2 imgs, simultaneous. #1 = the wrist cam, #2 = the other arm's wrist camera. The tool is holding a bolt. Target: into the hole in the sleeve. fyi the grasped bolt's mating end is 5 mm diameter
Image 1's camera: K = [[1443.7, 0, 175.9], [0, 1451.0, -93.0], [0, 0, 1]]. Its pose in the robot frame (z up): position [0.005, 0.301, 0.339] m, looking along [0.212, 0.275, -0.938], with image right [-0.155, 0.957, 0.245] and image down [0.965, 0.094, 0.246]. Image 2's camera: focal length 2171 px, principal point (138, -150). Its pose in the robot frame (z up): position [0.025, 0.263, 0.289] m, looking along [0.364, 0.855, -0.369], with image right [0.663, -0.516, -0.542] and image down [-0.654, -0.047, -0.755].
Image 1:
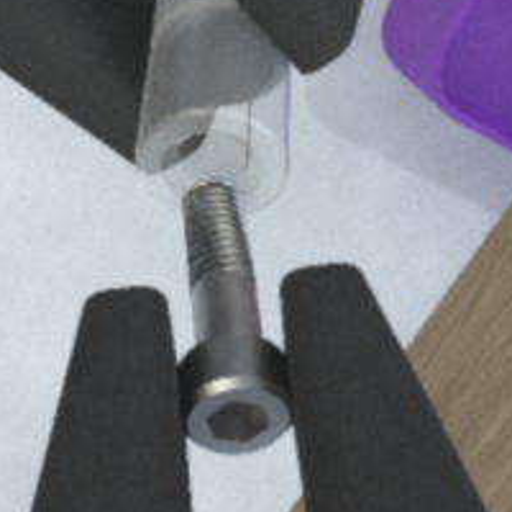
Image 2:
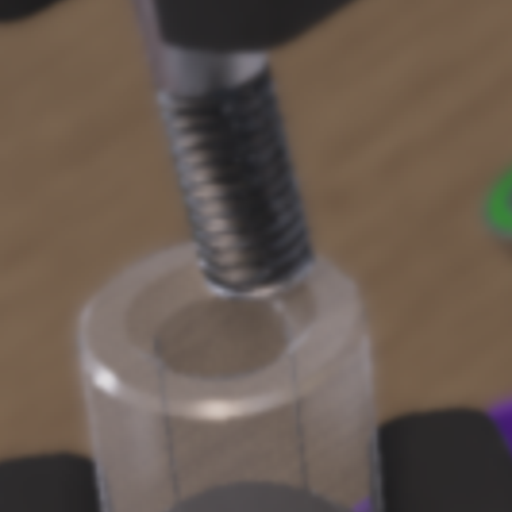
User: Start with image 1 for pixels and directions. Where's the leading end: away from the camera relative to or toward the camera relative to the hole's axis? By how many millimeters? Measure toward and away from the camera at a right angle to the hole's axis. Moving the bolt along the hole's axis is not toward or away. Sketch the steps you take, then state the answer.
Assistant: Image 1: leading end at (212, 200), hole at (211, 169)
Image 2: leading end at (260, 269), hole at (220, 314)
Let g be the gap along the axis, d the offset away from image 1's camera, and s the offset to the right in image 1
s ≈ 0.3 mm
In image 1 it looks 2.4 mm out along the axis: 0.7 g + 0.72 d = 2.4
In image 2 it looks 1.9 mm across the axis (right is positive): 0.72 d - 0.69 s = 1.9
Solving: g = 0.4 mm, d = 2.9 mm
Answer: Away, 2.9 mm

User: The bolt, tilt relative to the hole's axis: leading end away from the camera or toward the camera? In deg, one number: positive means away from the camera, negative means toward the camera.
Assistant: 2

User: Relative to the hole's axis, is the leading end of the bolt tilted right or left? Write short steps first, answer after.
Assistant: Leading end at (212, 200)
20 mm back along its center line: (237, 412)
If it were straight, that would be at (196, 417)
The difference has a component of 40.2 px right
At about 14.96 px/mm, that's 40.2 / 14.96 = 2.7 mm
Its rear end leans asin(2.7 / 20) = 8° that way, so its leading end points left
Answer: Left
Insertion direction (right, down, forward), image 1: [0.08, -0.56, 0.83]
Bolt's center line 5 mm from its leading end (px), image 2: (234, 166)
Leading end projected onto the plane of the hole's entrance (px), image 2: (261, 278)
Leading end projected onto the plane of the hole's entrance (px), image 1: (213, 196)
